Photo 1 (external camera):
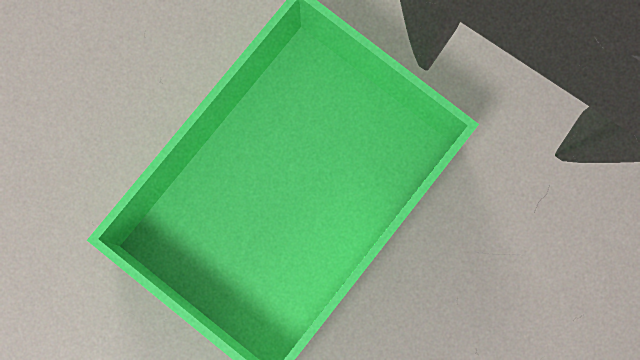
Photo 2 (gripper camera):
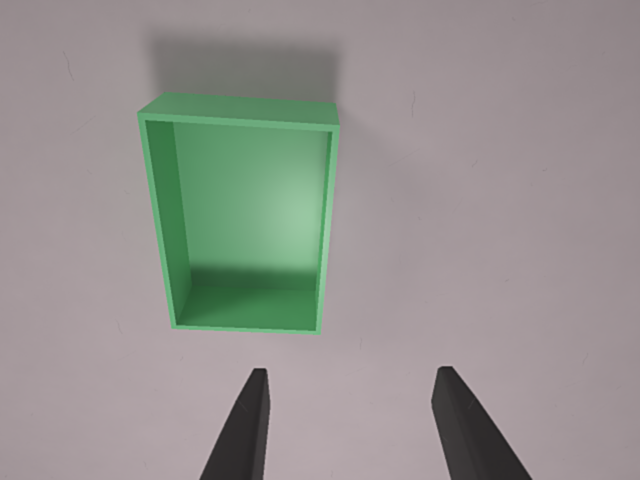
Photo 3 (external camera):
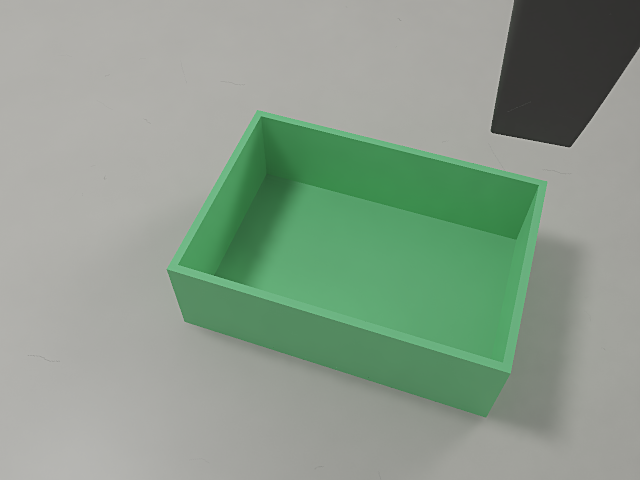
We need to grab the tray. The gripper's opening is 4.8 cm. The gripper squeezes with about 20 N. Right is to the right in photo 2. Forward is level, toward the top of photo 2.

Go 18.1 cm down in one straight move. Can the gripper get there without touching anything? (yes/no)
yes
